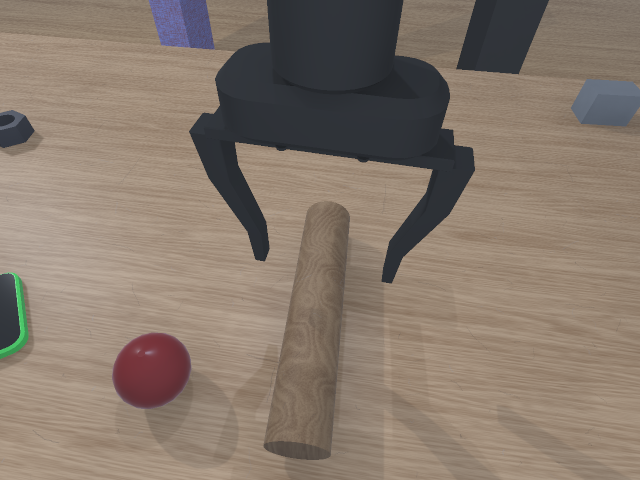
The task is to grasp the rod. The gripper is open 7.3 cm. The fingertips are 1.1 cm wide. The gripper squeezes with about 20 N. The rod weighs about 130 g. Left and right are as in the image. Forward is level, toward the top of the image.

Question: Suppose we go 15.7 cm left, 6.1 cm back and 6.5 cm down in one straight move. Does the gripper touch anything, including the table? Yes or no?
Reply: Yes
